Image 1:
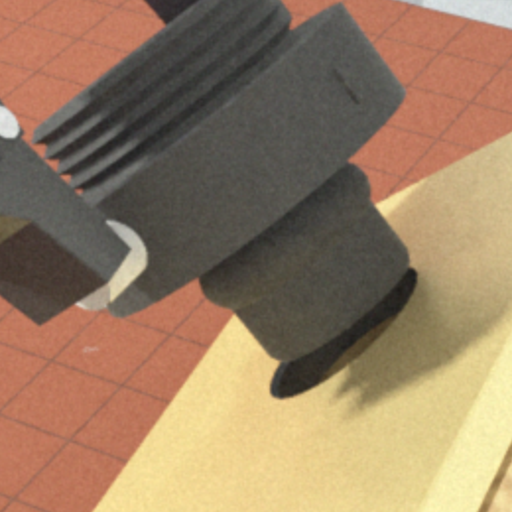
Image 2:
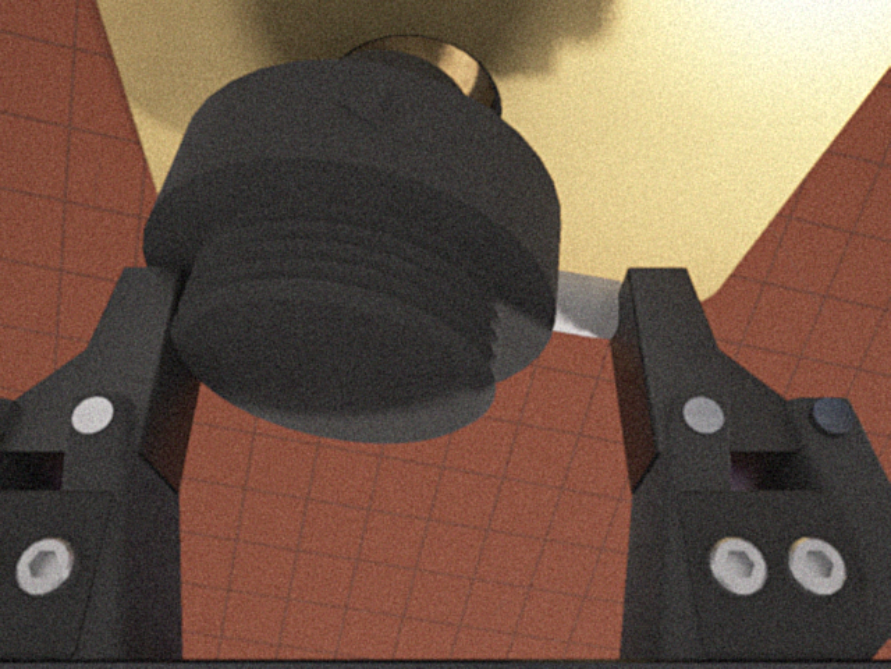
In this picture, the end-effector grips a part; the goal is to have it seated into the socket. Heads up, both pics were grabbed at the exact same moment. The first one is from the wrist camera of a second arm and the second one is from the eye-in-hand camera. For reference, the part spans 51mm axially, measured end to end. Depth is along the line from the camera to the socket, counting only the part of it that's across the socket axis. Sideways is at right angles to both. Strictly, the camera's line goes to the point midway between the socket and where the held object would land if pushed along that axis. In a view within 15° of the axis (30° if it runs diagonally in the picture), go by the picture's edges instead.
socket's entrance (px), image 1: (342, 331)
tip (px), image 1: (343, 308)
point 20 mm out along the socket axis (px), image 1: (260, 239)
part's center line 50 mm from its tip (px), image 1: (141, 52)
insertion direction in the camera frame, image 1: [0.59, 0.69, 0.41]
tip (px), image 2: (394, 117)
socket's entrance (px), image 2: (412, 112)
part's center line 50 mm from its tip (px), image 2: (334, 378)
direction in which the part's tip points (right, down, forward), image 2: [0.13, -0.85, 0.51]
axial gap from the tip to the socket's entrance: 2.3 mm
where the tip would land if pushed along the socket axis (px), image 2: (395, 107)
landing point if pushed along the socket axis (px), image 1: (352, 319)

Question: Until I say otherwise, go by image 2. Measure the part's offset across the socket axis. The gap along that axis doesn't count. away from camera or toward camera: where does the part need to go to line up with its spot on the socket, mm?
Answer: away from camera, 0.7 mm

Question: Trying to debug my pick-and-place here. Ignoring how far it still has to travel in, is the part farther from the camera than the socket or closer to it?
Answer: Closer

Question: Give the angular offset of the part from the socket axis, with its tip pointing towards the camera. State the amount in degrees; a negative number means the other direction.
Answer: 0.8

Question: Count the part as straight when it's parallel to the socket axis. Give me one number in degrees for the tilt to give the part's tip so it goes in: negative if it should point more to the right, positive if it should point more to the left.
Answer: +5.3°

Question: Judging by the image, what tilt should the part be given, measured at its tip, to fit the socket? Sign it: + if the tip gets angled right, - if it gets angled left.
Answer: -5.3°
